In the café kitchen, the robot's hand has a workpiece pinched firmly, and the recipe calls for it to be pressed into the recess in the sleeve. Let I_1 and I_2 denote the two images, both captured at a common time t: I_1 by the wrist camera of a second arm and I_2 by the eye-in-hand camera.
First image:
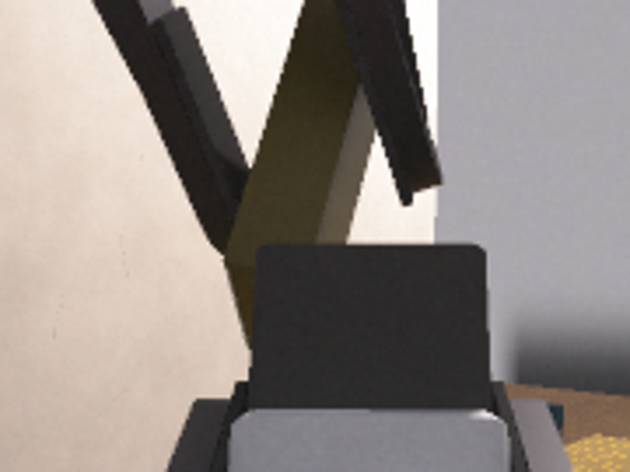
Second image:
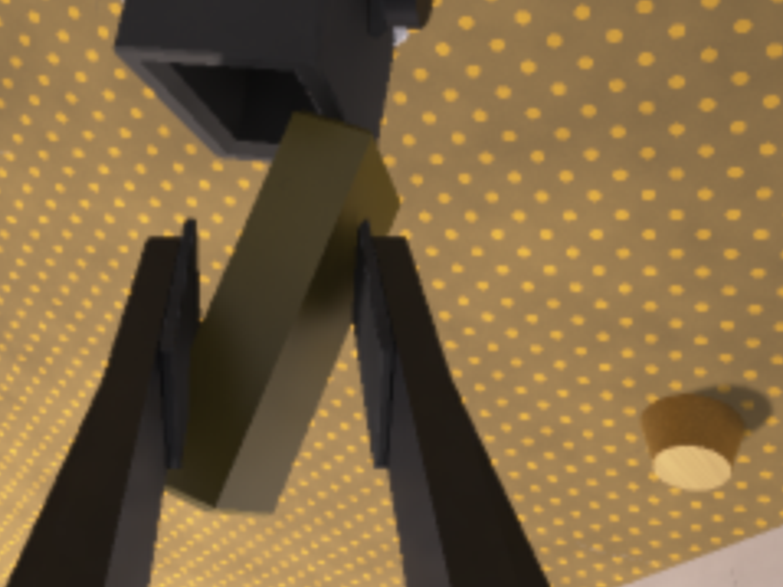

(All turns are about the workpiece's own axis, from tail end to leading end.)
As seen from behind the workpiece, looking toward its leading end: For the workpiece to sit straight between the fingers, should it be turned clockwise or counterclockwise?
Clockwise
